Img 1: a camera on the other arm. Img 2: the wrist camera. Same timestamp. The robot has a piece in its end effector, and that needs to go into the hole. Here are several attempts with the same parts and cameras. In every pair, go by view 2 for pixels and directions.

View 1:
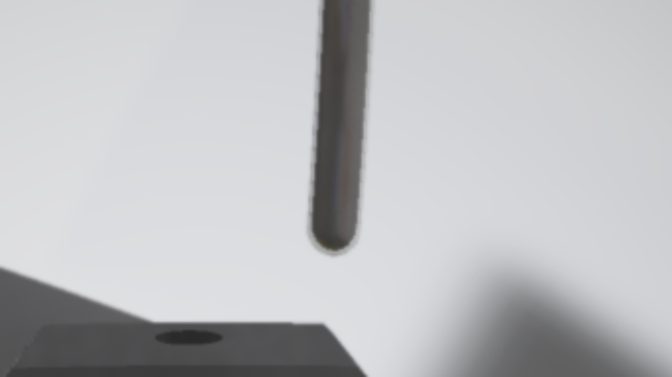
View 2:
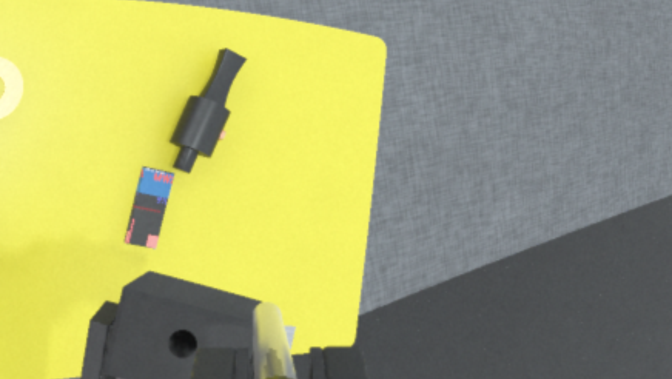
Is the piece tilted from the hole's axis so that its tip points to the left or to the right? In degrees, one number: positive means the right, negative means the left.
-2
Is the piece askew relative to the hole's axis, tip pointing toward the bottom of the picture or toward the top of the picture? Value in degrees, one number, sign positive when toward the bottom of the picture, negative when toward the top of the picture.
-1
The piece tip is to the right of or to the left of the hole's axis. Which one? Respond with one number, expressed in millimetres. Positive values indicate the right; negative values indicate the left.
28
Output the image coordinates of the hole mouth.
[182, 344]
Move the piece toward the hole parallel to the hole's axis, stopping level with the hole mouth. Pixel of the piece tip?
[266, 308]

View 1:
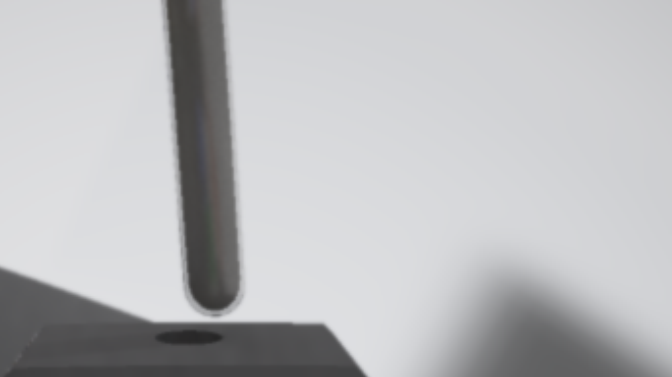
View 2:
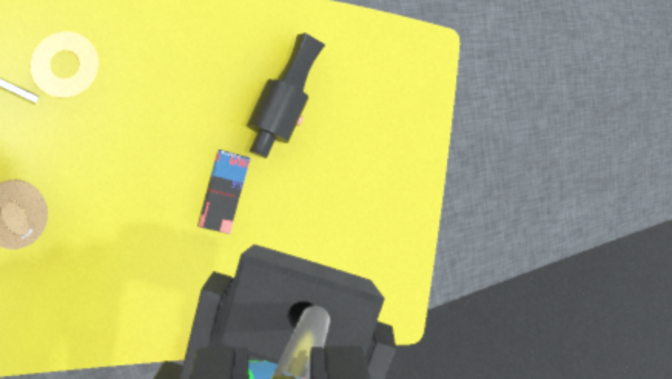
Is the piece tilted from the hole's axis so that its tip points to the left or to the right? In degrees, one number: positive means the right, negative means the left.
4
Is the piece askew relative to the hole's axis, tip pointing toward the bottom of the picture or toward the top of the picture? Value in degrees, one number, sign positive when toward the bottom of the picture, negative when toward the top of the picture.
-1
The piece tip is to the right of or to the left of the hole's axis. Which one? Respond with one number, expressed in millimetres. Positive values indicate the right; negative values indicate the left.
4
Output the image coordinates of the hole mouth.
[303, 316]
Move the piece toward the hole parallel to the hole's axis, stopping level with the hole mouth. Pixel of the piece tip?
[316, 315]

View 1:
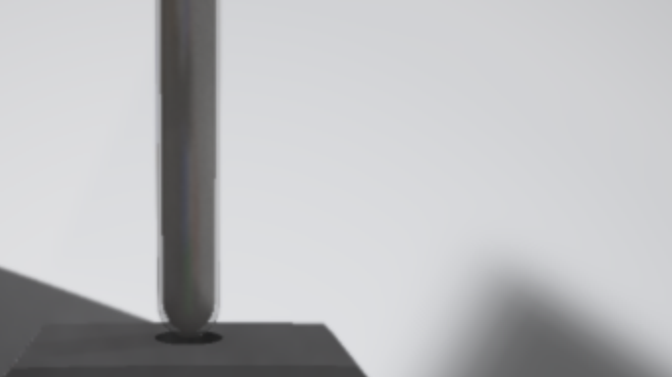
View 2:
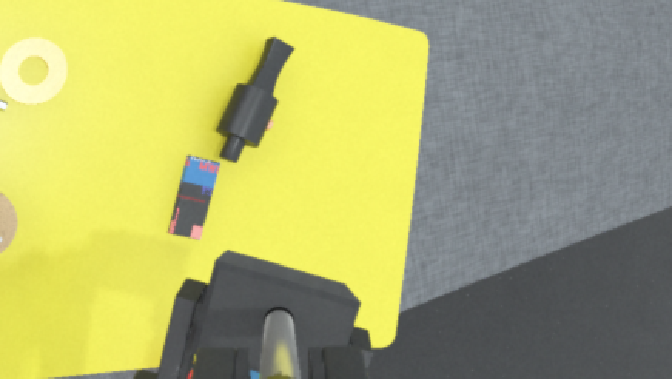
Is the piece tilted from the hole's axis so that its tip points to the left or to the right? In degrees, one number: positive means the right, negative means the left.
0
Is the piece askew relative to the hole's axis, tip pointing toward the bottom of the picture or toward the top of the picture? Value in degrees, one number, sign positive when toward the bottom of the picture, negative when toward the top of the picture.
0
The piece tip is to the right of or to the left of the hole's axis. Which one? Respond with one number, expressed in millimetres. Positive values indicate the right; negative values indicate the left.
0
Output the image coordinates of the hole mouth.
[279, 321]
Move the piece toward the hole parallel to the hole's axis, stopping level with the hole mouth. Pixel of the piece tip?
[279, 321]
